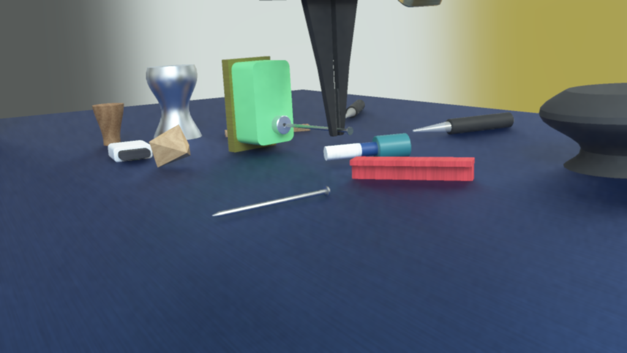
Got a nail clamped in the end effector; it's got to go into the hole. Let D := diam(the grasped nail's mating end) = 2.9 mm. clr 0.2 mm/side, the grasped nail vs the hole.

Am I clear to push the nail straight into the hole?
Yes. It's lined up and straight, so guide it straight in.
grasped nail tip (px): x=284, y=124
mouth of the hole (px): x=284, y=125
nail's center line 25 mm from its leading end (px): x=304, y=126
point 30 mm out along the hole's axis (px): x=308, y=127
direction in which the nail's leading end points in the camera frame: [-0.66, -0.11, 0.74]
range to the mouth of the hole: 61.8 cm
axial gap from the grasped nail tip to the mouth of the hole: 0 mm
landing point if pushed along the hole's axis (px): x=284, y=124
